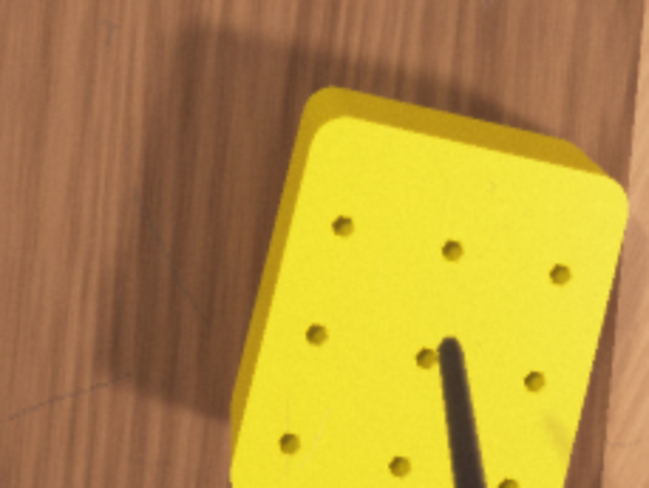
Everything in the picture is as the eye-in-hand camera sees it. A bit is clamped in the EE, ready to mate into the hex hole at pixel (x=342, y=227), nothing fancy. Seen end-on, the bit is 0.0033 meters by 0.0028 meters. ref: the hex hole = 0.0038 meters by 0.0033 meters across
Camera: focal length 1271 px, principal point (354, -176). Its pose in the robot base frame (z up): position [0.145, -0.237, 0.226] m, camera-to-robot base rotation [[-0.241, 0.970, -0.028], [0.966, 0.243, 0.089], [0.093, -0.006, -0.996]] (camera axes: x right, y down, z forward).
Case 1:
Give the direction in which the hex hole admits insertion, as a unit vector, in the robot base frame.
[0.00, 0.00, -1.00]
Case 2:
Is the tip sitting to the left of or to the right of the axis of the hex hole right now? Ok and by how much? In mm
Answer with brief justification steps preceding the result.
Tip at (449, 347), hex hole at (342, 227)
Gap along the axis ≈ 54.0 mm
Pushed straight in, it lands at (395, 216)
Its miss has a component of 53.5 px to the right
Scale that way ≈ 6.06 px/mm
Offset = 53.5 / 6.06 = 8.8 mm
So: 8.8 mm right
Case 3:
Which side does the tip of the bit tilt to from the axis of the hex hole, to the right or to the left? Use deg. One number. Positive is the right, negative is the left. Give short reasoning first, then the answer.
Tip at (449, 347)
30 mm back along its center line: (466, 459)
If it were straight, that would be at (500, 468)
The difference has a component of 29.0 px to the left
At about 10.02 px/mm, that's 29.0 / 10.02 = 2.9 mm
Its rear end leans asin(2.9 / 30) = 6° that way, so its tip points to the right
So: 6
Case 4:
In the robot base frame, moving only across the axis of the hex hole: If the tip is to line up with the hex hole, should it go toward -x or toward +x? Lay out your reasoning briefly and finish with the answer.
Move to the right ≈ -8.8 mm, along [-0.54, 0.84, 0.00]
Move further from the camera ≈ -1.4 mm, along [0.84, 0.54, 0.00]
x: -8.8 × -0.54 + -1.4 × 0.84 = 3.6 mm
So: +x
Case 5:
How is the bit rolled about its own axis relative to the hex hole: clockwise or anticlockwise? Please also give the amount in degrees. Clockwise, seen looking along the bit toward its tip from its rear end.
Can't tell exactly from this view: somewhere between 5° clockwise and 29° anticlockwise. I'd look again from closer, or from another side.
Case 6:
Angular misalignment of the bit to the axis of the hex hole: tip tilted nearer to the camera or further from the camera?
further
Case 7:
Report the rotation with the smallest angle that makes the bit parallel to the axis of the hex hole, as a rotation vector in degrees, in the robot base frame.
[-7, 0, 0]
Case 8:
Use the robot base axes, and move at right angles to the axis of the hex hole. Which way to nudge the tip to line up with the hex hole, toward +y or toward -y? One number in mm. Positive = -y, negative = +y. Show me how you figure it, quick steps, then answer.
Move to the right ≈ -8.8 mm, along [-0.54, 0.84, 0.00]
Move further from the camera ≈ -1.4 mm, along [0.84, 0.54, 0.00]
y: -8.8 × 0.84 + -1.4 × 0.54 = -8.1 mm
So: 8.1
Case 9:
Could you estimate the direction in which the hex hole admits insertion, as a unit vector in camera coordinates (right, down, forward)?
[-0.09, 0.01, 1.00]
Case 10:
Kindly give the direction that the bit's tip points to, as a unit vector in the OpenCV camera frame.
[0.02, 0.04, 1.00]
